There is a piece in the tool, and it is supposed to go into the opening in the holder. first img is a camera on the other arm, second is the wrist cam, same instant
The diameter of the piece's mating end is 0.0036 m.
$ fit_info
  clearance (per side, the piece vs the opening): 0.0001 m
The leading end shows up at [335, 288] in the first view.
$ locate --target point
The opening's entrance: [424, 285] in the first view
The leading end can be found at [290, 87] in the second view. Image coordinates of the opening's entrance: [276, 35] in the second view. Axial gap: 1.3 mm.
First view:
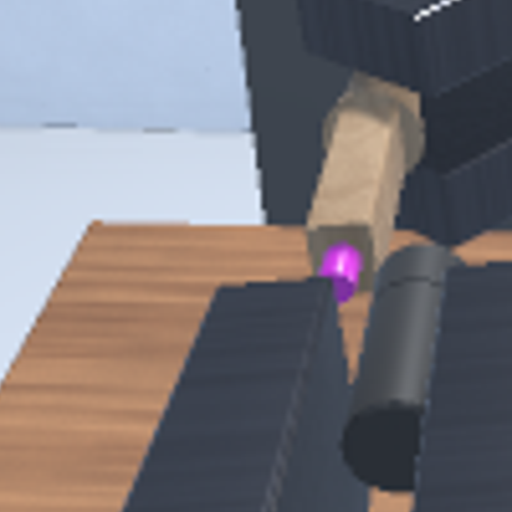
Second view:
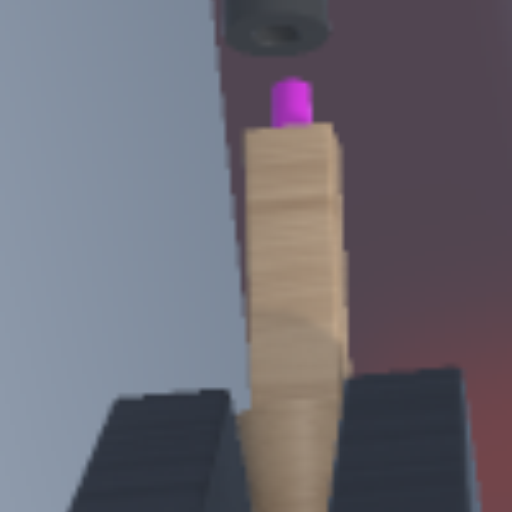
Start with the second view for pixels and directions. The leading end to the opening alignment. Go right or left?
left
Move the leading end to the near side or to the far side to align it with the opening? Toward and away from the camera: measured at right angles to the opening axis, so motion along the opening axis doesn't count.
near side
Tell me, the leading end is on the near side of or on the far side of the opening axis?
far side
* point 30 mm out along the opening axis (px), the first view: [449, 133]
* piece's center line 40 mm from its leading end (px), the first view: [383, 98]
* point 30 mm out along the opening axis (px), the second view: [289, 376]
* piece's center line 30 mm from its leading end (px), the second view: [301, 415]
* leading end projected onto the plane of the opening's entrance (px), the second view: [290, 74]
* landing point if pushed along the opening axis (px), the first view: [333, 296]
